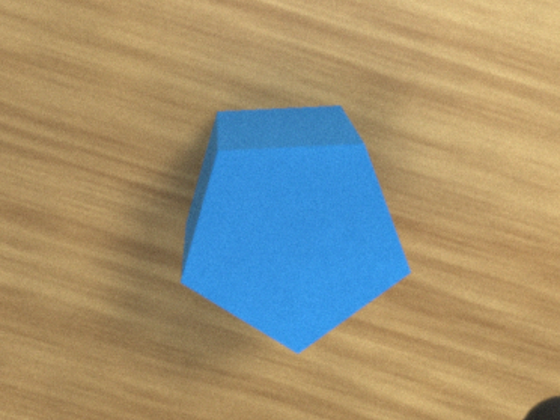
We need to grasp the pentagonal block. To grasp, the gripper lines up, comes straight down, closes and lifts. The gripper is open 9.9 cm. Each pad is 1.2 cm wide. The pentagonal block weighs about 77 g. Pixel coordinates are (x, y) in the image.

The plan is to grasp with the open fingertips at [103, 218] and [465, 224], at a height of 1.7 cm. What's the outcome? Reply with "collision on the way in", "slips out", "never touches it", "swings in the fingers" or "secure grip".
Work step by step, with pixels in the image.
Way in: clear.
The fingers overlap it by 2.3 cm from their tips.
Width at the pads: 5.3 cm
Once gripped, the pads press on it about 20° from head-on.
Weight: about 77 g
Center of mass: [287, 213], 0.4 cm horizontally from the middle of where it's gripped
The pads can hold that.
Answer: secure grip
